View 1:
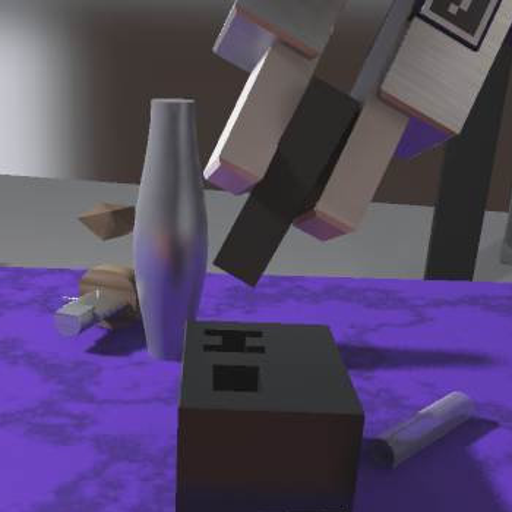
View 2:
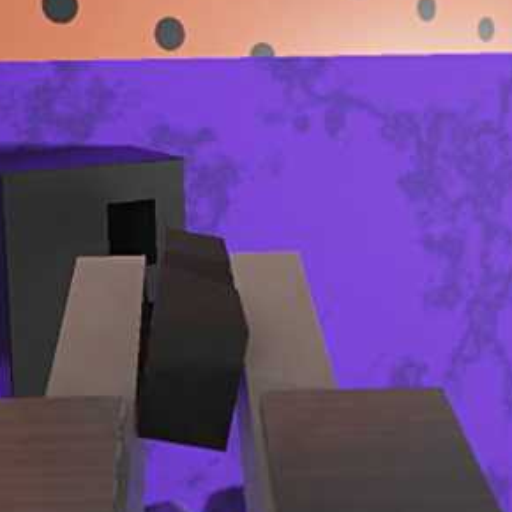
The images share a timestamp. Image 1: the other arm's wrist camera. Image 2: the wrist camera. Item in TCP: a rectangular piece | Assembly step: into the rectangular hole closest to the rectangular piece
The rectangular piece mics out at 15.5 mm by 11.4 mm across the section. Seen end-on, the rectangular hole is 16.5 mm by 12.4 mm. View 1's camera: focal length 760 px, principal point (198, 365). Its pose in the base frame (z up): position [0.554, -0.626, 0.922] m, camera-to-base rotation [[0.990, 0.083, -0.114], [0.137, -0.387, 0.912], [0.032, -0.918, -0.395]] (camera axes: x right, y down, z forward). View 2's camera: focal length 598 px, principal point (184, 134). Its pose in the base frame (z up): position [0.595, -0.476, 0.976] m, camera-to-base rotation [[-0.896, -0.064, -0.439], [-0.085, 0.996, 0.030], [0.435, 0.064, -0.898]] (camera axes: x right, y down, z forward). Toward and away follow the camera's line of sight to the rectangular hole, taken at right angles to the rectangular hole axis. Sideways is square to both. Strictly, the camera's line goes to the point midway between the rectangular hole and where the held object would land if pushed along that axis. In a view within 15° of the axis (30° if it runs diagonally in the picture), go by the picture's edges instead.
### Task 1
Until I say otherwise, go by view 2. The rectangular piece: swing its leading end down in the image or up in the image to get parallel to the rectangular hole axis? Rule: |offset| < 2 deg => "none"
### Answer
Down
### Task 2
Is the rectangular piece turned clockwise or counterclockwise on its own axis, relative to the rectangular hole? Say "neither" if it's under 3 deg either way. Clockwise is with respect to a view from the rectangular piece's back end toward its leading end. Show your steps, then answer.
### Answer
Across its leading end, its midline runs from (160, 265) to (216, 275)
Matched to the rectangular hole, that would run from (160, 271) to (217, 269)
So it's rolled about 12° clockwise
Final answer: Clockwise
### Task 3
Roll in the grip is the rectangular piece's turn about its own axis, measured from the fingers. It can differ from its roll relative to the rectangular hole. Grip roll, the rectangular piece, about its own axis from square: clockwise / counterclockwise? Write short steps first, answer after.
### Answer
Across its leading end, its midline runs from (160, 265) to (216, 275)
Square in the fingers, that would run from (160, 271) to (217, 269)
So it's rolled about 12° clockwise
Final answer: Clockwise
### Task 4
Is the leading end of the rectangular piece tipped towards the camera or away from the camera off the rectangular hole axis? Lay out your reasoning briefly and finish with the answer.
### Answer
Leading end at (188, 270)
30 mm back along its center line: (190, 330)
If it were straight, that would be at (273, 321)
The difference has a component of 57.2 px towards the camera
At about 5.37 px/mm, that's 57.2 / 5.37 = 10.7 mm
Its back end leans asin(10.7 / 30) = 21° that way, so its leading end points away from the camera
Final answer: Away
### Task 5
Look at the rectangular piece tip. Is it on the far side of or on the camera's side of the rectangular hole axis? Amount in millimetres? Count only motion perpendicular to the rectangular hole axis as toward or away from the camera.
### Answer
1.6 mm to the far side
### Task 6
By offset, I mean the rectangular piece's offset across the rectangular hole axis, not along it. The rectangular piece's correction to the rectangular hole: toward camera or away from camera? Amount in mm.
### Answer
Toward camera, 1.6 mm.
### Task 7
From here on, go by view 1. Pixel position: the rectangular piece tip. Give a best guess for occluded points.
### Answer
(237, 269)
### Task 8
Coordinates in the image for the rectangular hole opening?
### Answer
(236, 377)
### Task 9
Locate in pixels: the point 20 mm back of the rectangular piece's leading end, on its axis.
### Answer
(278, 197)
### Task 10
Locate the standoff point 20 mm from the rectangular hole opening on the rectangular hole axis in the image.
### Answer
(240, 304)
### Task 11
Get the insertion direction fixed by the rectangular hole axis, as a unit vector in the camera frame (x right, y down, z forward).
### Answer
[-0.03, 0.92, 0.39]
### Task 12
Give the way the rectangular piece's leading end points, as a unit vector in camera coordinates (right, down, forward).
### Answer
[-0.46, 0.81, 0.37]
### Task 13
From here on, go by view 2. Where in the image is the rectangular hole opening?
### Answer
(132, 234)
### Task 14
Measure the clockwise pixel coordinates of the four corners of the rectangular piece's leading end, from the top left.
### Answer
(167, 227), (223, 237), (209, 312), (153, 302)
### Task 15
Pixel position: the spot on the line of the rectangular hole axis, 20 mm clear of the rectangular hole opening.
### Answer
(166, 254)
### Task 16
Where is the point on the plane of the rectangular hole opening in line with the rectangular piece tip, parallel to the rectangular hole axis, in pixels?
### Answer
(137, 238)
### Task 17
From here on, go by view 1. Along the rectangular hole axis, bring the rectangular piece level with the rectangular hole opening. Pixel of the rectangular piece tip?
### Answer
(232, 375)
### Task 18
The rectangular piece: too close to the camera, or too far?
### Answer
Too far
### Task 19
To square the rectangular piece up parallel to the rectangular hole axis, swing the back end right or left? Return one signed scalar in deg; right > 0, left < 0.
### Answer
-26
